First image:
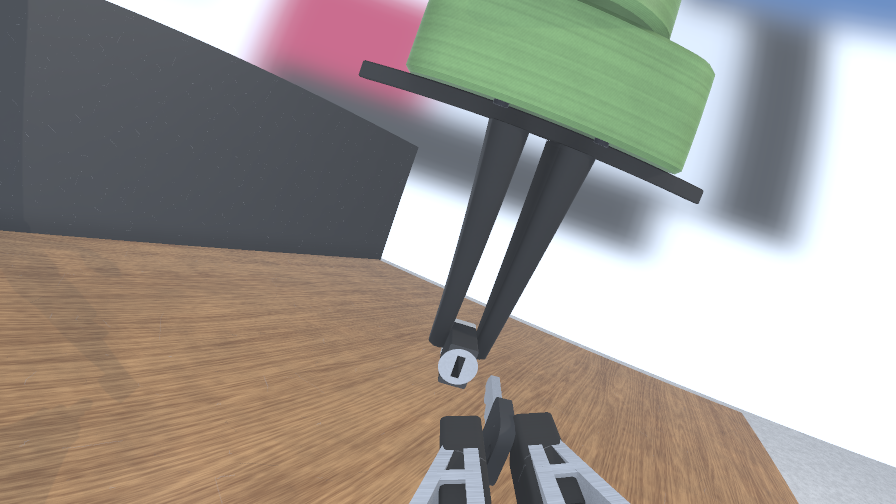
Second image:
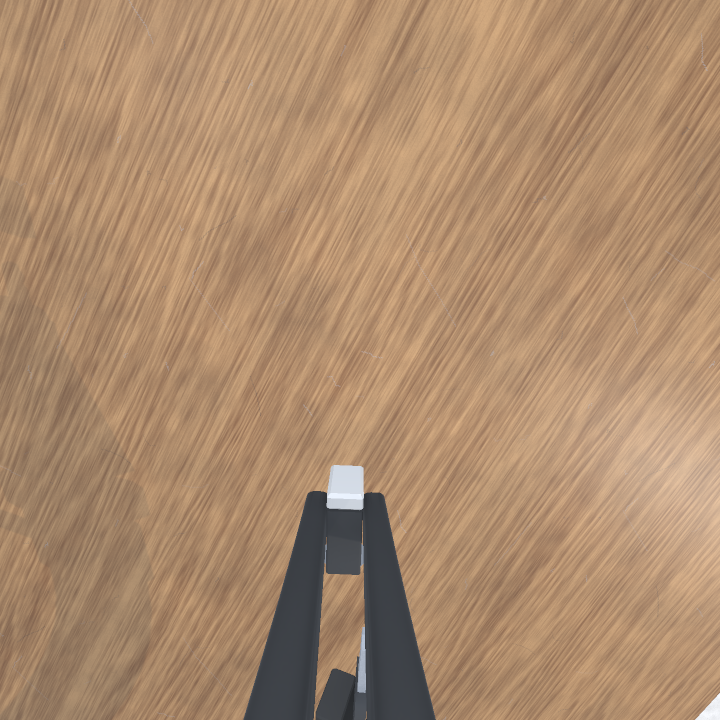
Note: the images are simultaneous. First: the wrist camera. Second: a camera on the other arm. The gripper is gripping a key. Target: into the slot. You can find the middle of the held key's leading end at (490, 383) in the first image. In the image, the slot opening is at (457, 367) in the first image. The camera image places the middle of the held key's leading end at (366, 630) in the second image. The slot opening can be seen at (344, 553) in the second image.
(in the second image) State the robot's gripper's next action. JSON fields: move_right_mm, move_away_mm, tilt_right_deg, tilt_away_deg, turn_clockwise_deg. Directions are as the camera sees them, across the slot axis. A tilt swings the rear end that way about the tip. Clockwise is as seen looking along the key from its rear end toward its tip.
{"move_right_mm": -8.1, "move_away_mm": 8.1, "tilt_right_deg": 2, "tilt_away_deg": 0, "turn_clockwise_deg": 2}

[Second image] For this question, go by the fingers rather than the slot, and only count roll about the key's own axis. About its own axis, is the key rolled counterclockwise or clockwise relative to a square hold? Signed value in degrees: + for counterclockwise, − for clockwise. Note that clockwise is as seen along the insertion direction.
-16
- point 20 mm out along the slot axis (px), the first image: (457, 394)
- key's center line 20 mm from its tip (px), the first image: (493, 418)
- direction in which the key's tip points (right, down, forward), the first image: [0.06, -0.19, 0.98]
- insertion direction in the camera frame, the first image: [0.02, -0.20, 0.98]
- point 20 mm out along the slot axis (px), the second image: (342, 601)
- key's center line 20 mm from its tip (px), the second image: (362, 675)
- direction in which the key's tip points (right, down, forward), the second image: [0.06, -0.95, -0.30]
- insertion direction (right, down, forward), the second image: [0.03, -0.95, -0.30]
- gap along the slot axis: 22.2 mm
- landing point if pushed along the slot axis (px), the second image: (369, 576)
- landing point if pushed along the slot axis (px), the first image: (486, 353)

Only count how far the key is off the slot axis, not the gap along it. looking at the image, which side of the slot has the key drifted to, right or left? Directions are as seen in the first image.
right
